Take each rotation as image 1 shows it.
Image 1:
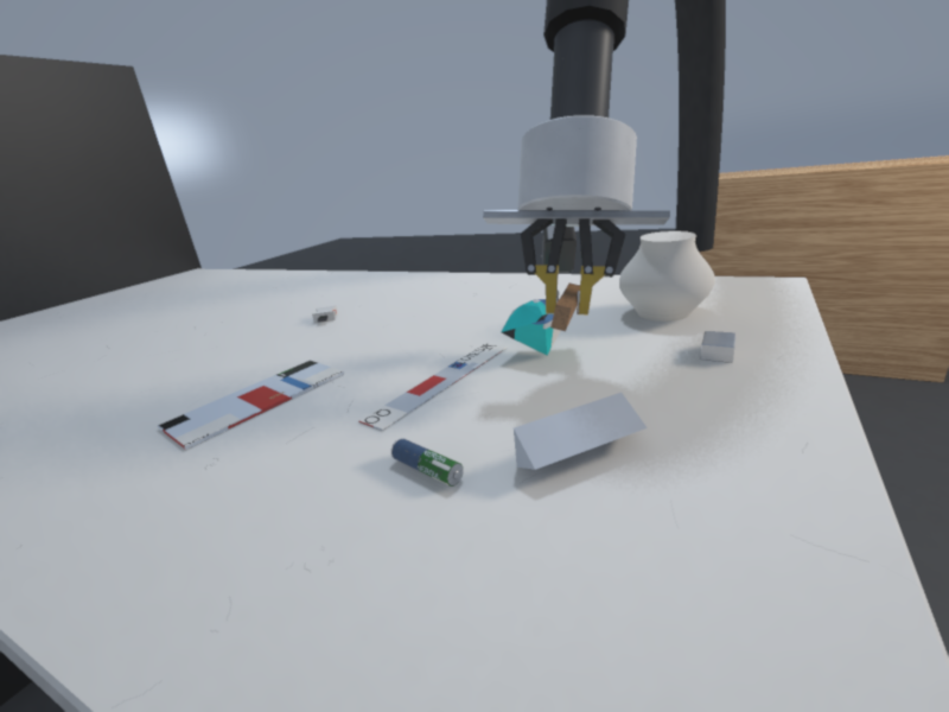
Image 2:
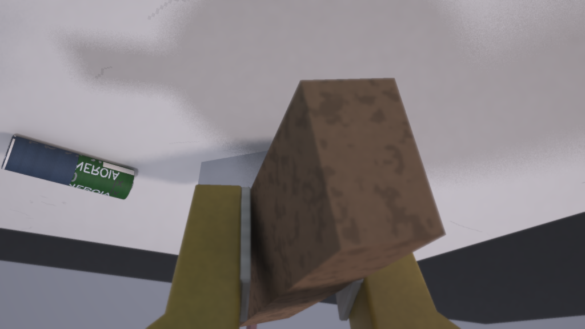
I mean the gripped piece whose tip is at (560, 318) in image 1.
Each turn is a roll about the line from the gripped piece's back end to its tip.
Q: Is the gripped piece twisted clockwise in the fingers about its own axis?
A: yes
